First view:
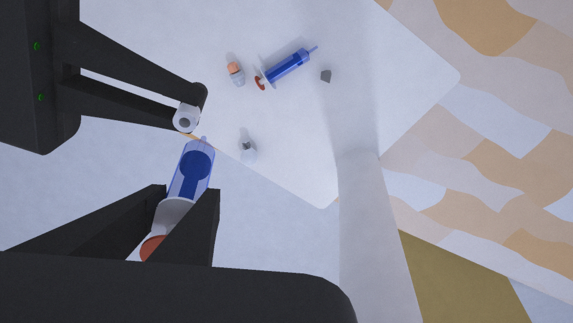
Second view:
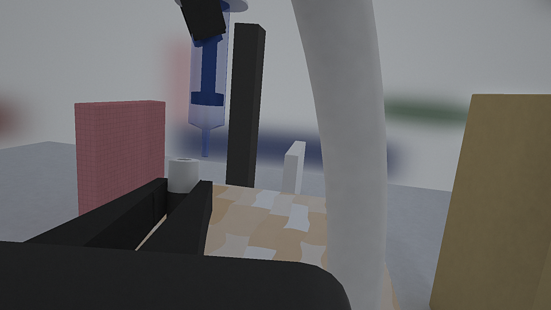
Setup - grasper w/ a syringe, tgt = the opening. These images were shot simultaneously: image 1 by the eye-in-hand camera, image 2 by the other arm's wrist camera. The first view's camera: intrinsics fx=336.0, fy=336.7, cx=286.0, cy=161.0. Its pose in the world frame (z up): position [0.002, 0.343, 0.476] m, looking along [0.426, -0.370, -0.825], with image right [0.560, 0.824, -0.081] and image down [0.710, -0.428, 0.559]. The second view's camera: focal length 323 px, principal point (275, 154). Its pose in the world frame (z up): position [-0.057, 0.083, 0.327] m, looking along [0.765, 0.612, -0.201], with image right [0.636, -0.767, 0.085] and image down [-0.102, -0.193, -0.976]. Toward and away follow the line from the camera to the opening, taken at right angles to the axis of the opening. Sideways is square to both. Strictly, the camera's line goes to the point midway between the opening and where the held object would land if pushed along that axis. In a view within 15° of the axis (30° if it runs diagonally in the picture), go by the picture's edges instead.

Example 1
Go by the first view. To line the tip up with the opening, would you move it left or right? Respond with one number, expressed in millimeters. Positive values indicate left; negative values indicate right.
15
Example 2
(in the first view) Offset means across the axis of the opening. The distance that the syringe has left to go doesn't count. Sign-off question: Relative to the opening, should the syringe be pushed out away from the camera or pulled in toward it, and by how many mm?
In toward the camera, 5 mm
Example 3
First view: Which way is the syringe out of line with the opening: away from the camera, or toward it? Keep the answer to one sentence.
It is out of line away from the camera.
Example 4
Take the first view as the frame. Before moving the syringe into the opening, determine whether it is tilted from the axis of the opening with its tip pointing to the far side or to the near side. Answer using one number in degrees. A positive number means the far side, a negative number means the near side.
0
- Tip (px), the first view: (203, 137)
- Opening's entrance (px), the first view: (184, 122)
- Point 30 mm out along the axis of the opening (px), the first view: (173, 147)
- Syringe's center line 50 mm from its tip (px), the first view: (189, 185)
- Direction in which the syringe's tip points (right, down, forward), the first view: [-0.05, -0.57, 0.82]
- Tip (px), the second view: (204, 156)
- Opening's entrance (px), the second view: (184, 159)
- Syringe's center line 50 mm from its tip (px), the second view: (209, 64)
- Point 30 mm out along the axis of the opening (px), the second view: (186, 100)
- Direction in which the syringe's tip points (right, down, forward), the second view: [-0.06, 1.00, 0.08]
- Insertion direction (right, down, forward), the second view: [-0.06, 1.00, 0.08]
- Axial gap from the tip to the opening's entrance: 1 mm
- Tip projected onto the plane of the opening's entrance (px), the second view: (204, 158)
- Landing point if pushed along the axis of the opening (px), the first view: (204, 137)
